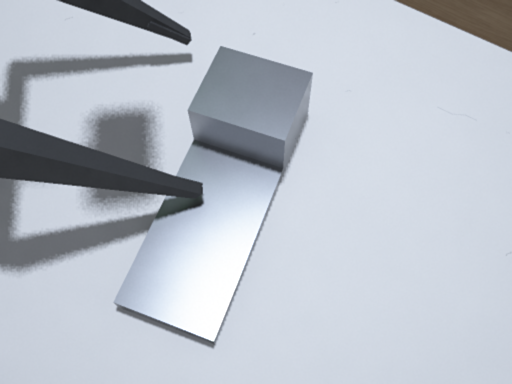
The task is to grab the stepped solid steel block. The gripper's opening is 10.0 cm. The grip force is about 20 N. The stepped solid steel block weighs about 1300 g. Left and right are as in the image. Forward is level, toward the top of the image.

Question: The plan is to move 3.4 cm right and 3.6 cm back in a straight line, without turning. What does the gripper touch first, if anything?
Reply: The stepped solid steel block
